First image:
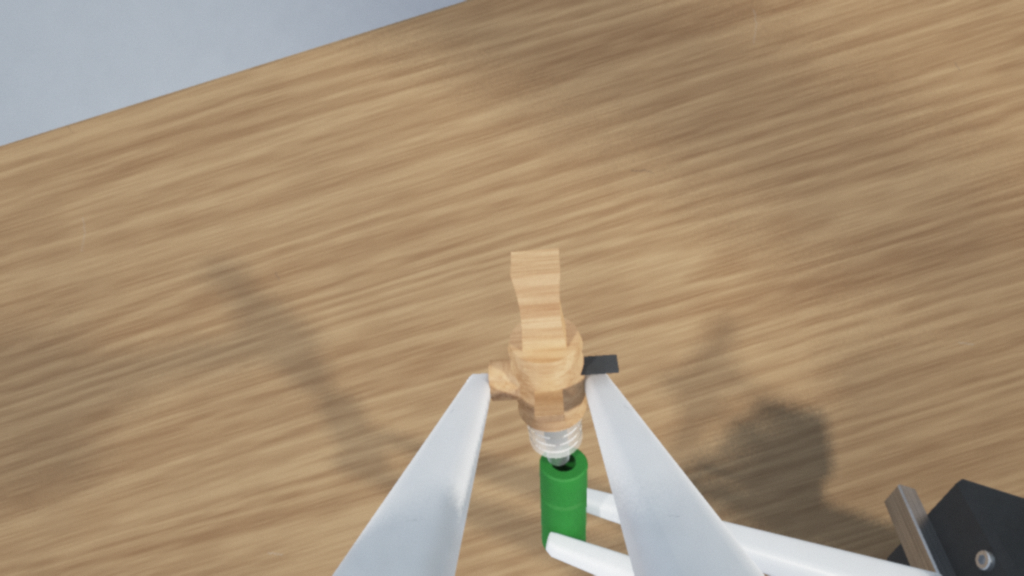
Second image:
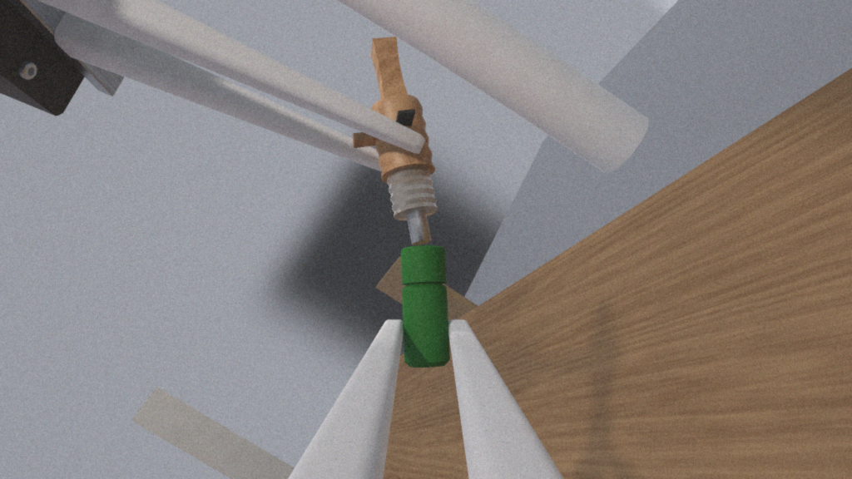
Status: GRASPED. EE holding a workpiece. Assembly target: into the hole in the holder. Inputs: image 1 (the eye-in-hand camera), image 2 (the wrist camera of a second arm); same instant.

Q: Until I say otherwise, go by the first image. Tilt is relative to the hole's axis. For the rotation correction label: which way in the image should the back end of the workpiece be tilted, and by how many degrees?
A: Right, 4°

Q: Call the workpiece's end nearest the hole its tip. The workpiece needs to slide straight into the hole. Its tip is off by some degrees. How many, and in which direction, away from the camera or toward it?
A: 8 degrees, away from the camera.

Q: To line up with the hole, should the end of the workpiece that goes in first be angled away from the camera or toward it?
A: toward

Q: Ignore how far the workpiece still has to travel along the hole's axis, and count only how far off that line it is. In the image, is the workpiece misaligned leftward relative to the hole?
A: Yes

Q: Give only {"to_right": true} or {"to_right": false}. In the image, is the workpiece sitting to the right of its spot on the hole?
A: {"to_right": false}
